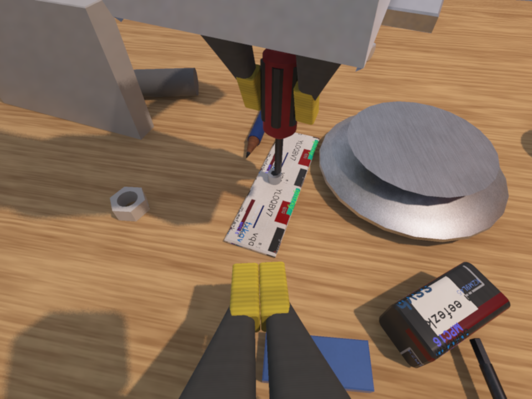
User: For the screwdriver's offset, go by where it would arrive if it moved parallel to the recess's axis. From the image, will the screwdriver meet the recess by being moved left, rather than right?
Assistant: Yes
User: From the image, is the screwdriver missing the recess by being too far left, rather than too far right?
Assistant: No
